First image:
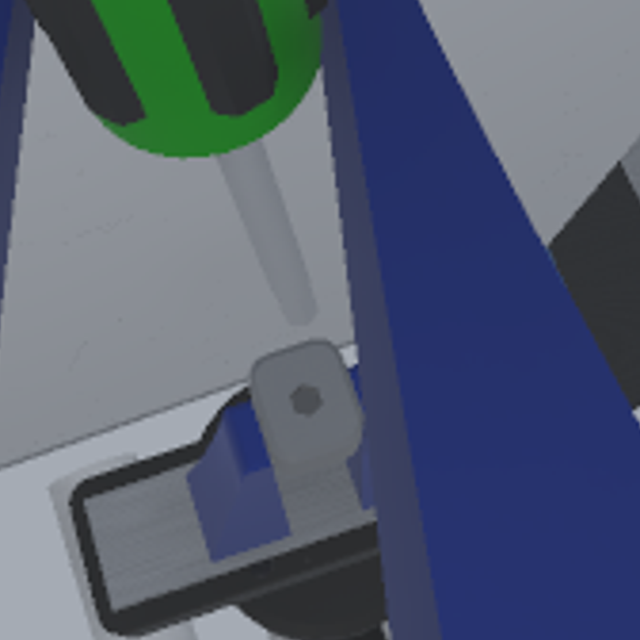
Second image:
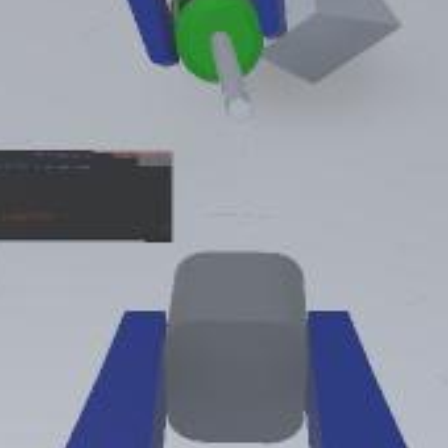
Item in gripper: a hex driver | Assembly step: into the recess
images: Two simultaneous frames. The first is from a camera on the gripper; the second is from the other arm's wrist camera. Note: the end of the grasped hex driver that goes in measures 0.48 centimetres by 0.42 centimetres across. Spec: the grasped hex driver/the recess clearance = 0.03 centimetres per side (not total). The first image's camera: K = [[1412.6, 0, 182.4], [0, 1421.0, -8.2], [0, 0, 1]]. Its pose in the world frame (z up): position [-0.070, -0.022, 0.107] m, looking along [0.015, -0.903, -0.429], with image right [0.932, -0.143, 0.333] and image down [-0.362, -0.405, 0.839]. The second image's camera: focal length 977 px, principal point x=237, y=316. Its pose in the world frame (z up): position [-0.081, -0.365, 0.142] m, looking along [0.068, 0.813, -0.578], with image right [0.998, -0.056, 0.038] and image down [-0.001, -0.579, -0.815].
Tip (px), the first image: x=300, y=310
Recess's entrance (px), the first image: x=306, y=400
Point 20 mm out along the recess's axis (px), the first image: x=307, y=375
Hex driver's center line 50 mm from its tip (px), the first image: x=232, y=130
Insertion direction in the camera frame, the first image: [0.07, 0.44, 0.89]
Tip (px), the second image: x=239, y=111
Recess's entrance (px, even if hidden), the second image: x=238, y=305
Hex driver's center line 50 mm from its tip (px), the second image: x=224, y=53
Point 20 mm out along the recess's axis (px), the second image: x=242, y=228
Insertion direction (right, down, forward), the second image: [-0.03, 0.57, -0.82]
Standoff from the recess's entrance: 63.0 mm
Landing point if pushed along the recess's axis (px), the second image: x=226, y=304
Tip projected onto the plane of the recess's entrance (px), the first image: x=297, y=403

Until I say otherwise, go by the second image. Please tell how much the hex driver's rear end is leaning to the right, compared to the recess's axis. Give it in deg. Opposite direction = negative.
-5

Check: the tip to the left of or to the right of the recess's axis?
Left

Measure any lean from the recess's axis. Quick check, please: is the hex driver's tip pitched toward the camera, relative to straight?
Yes

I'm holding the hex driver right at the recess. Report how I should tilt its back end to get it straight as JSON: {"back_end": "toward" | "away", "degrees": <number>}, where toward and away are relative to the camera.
{"back_end": "toward", "degrees": 8}
